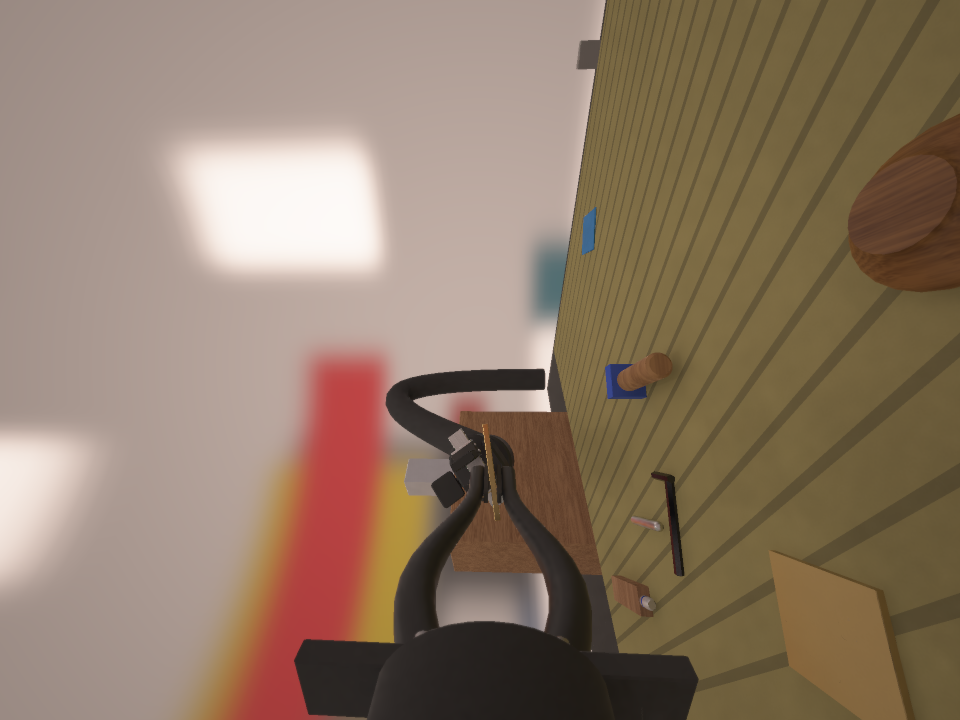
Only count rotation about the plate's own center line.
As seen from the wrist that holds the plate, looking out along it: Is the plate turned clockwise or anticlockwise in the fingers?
anticlockwise

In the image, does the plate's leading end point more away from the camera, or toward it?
away

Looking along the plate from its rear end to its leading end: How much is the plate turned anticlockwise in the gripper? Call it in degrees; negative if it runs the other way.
8

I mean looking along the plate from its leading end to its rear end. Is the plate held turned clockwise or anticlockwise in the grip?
clockwise
